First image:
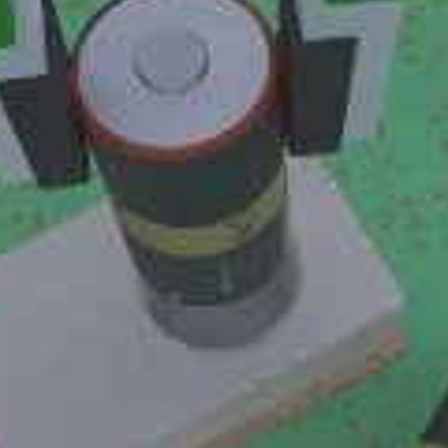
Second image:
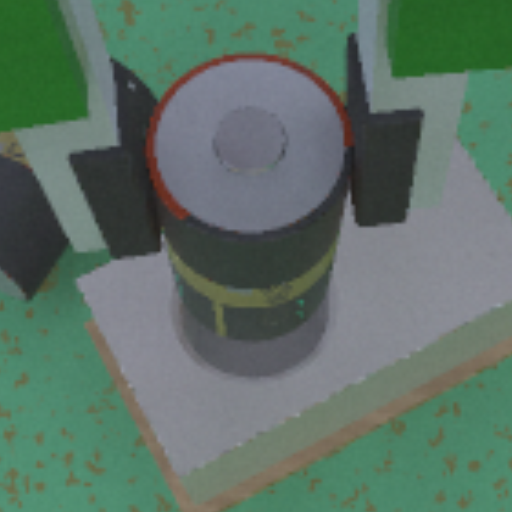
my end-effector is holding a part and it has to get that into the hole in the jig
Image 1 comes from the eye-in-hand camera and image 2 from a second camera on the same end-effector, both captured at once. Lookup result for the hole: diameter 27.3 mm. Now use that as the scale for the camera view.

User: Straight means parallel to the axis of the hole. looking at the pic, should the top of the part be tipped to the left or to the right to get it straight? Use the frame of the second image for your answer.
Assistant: left

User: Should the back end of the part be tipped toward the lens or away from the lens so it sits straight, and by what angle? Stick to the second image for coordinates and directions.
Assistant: Away from the lens, 5°

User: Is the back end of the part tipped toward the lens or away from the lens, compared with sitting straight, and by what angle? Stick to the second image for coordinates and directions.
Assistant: Toward the lens, 5°
